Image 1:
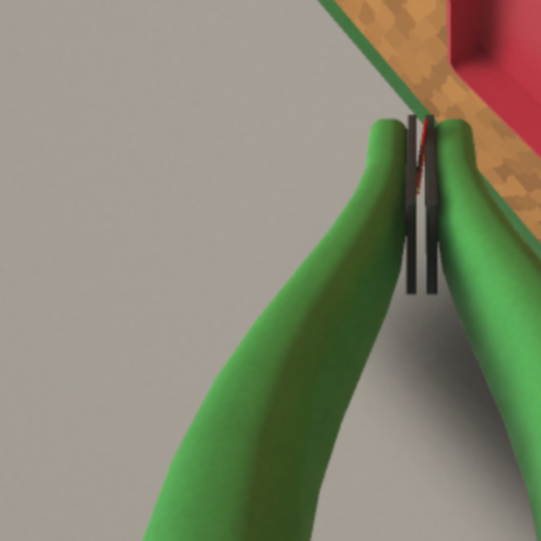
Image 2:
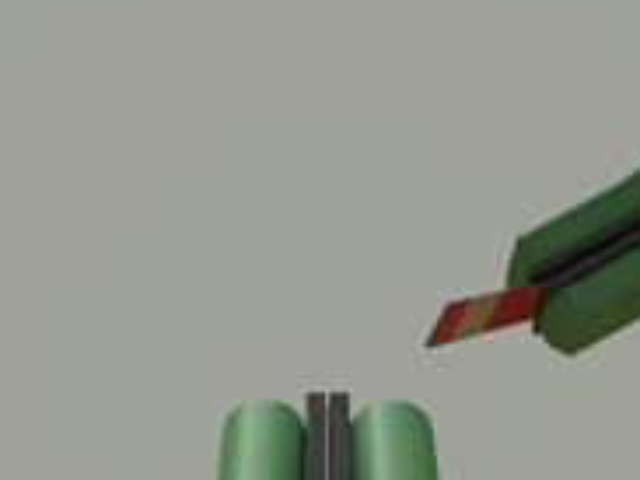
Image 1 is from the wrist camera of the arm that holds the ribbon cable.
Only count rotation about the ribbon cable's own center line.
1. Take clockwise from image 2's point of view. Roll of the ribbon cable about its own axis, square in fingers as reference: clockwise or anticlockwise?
anticlockwise
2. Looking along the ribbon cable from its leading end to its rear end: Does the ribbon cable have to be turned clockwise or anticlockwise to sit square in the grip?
clockwise
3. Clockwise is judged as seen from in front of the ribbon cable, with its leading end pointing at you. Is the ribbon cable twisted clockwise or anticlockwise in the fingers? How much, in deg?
anticlockwise, 8°
